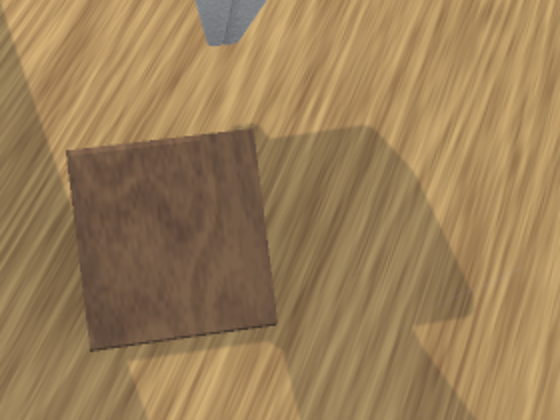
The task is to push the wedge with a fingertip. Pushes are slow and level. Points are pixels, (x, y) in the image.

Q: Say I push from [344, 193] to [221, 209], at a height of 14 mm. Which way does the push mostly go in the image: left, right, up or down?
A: left

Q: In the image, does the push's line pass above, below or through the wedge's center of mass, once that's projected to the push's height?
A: Through it

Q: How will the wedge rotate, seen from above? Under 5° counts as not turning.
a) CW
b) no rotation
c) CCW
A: b
